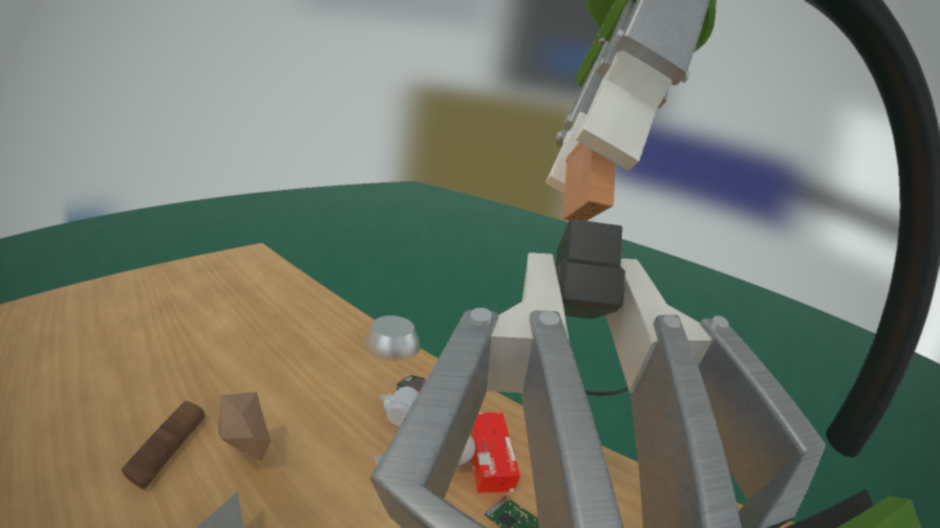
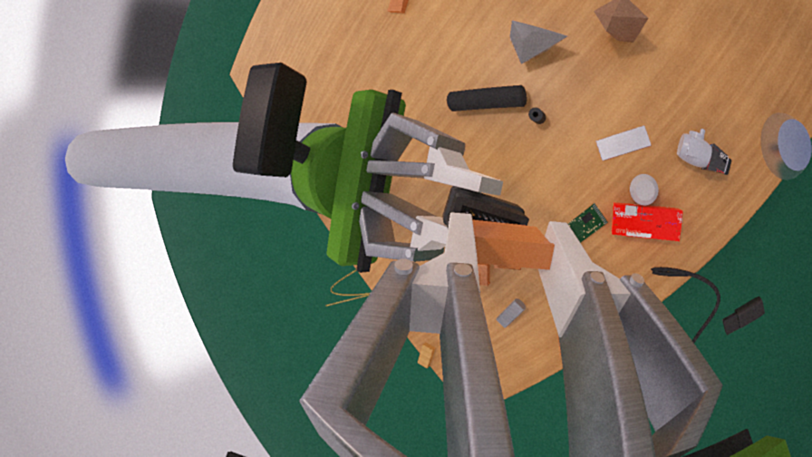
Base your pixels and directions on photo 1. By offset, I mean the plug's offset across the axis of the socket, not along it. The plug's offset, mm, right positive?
-0.7 mm
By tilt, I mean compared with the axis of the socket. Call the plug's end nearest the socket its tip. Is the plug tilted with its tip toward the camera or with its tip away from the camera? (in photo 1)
It's tilted 5° with its tip away from the camera.
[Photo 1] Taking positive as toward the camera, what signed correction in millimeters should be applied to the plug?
+4.3 mm
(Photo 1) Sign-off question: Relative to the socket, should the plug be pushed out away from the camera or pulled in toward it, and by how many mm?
In toward the camera, 4.3 mm
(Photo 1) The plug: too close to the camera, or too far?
Too far
